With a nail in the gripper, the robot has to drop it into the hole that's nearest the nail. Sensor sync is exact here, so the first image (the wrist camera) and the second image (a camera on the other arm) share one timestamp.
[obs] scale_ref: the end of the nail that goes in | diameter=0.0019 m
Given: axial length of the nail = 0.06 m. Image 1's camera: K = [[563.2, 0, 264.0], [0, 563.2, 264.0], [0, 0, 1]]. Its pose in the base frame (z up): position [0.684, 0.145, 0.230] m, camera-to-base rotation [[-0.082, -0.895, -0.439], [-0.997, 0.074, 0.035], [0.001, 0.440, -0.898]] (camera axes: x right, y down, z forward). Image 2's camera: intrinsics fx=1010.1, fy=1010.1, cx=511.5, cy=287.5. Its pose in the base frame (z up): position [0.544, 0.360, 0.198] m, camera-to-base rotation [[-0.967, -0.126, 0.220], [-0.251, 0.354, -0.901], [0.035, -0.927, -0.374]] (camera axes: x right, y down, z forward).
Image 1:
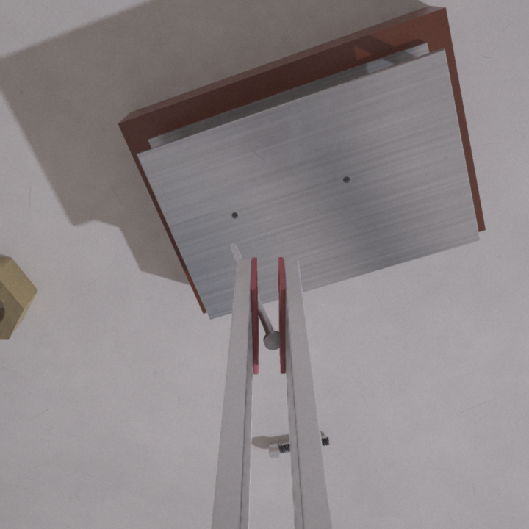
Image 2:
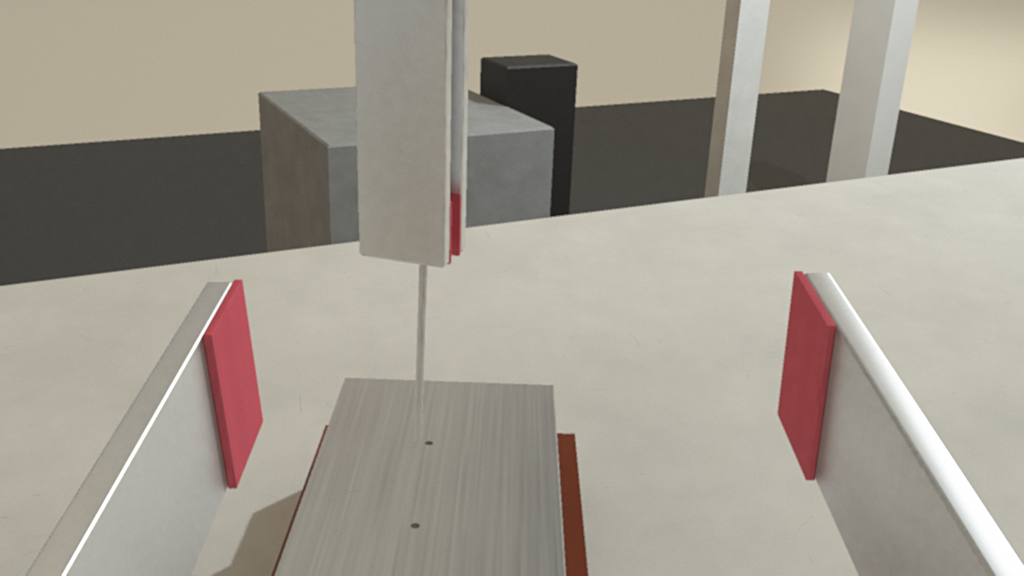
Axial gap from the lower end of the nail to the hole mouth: 22.8 mm
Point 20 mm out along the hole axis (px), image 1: (231, 238)
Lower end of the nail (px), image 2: (417, 446)
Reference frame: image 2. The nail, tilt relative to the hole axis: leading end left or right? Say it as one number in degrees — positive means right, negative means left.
-2
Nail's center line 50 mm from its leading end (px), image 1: (264, 319)
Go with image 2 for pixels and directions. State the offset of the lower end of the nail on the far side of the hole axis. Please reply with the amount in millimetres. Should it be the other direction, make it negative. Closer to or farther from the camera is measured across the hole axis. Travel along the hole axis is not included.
0.0
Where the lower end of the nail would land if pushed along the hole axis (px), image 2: (417, 525)
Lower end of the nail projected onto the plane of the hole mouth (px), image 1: (235, 216)
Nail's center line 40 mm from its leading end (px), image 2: (422, 282)
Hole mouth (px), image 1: (234, 215)
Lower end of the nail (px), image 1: (232, 243)
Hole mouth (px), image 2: (415, 525)
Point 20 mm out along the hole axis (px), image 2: (415, 456)
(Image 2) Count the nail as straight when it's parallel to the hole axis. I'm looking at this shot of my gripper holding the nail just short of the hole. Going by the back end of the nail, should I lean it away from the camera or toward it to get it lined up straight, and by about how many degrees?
Toward the camera, 12°
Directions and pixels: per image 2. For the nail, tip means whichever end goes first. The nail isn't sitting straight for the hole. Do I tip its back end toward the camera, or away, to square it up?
Toward
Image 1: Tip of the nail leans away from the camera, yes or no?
Yes
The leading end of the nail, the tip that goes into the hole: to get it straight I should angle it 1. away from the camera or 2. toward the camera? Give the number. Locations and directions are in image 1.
2
